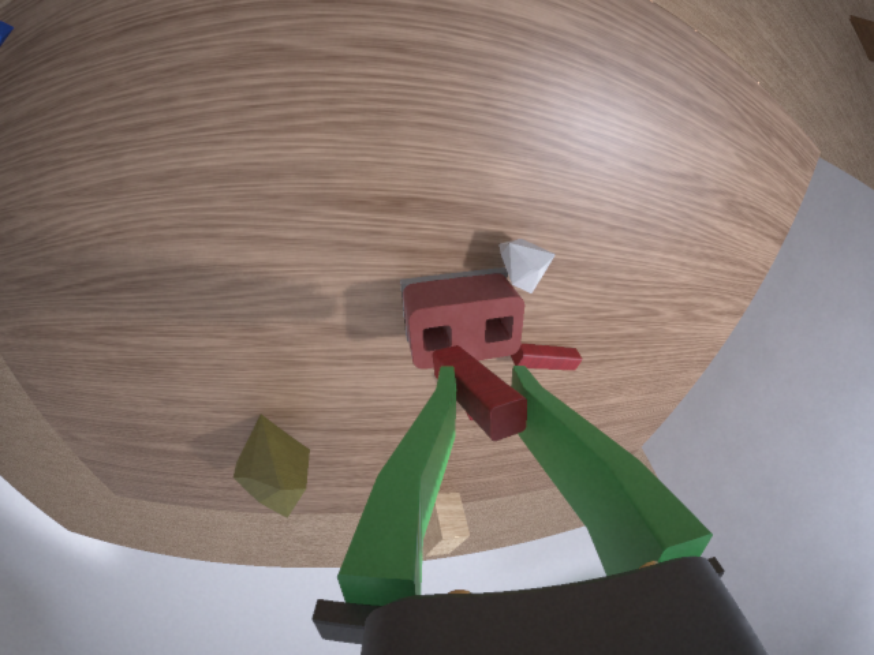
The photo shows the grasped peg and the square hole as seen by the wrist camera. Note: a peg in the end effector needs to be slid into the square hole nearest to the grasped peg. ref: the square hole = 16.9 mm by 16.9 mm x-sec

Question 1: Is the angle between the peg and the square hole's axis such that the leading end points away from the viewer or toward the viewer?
Away
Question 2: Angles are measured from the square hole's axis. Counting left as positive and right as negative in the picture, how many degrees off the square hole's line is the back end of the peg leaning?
-14.0°
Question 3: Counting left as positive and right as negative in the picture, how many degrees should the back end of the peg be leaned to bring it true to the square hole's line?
14.0°
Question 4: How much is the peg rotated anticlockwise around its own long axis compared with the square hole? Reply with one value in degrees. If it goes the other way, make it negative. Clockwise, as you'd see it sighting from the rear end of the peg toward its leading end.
-1.1
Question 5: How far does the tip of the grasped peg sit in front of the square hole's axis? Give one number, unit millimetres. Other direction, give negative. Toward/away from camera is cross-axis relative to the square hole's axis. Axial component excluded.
5.7
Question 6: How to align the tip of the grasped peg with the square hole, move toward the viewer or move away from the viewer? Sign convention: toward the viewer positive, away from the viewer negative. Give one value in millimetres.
-5.7
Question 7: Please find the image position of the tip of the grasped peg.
(447, 361)
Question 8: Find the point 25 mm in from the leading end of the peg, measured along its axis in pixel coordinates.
(467, 381)
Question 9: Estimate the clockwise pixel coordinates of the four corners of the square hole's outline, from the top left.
(422, 329), (451, 324), (451, 348), (424, 352)
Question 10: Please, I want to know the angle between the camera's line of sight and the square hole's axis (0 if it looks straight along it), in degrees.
37.2
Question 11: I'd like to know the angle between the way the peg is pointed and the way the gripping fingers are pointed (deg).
20.3
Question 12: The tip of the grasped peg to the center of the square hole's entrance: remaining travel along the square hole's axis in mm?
28.8 mm
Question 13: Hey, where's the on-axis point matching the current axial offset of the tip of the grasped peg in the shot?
(447, 370)
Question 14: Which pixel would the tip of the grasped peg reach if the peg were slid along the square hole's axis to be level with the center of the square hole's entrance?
(437, 330)
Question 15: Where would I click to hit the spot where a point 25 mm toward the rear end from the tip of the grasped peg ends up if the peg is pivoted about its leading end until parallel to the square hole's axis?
(458, 395)
